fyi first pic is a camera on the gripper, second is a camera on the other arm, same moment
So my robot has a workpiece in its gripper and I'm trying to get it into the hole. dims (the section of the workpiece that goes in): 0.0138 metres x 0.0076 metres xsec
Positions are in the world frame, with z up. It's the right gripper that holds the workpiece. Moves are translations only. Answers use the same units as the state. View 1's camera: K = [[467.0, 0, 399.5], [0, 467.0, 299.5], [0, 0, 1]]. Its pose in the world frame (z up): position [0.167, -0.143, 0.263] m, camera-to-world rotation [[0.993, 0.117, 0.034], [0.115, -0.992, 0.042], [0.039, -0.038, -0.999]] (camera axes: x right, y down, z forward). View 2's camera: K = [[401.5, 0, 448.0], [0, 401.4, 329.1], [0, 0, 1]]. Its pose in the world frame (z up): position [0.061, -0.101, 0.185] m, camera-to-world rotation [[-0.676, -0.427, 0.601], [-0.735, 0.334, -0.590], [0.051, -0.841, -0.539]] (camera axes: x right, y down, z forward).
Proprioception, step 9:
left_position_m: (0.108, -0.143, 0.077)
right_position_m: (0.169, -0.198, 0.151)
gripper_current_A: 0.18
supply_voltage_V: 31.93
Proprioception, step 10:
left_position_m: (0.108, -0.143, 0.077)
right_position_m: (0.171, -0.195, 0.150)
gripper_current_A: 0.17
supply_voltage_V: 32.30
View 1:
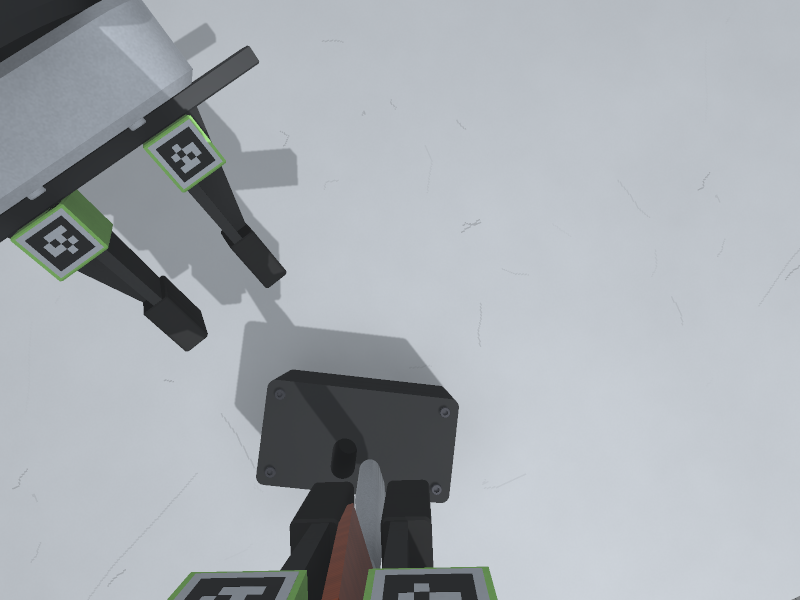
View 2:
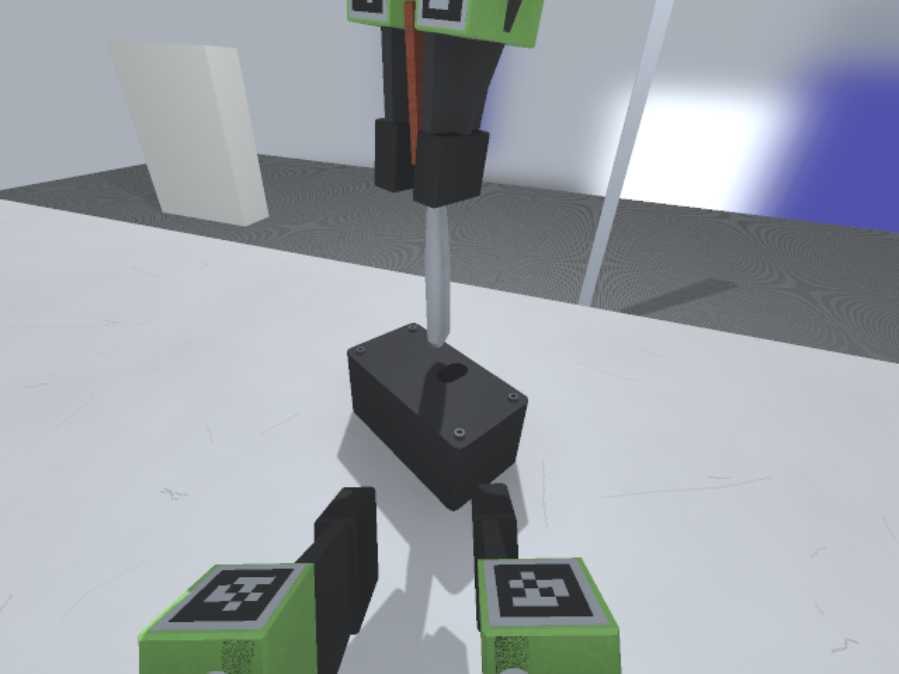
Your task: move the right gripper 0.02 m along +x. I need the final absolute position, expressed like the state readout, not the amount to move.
(0.191, -0.195, 0.150)
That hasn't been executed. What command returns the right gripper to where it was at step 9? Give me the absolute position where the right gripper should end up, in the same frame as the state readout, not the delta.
(0.169, -0.198, 0.151)
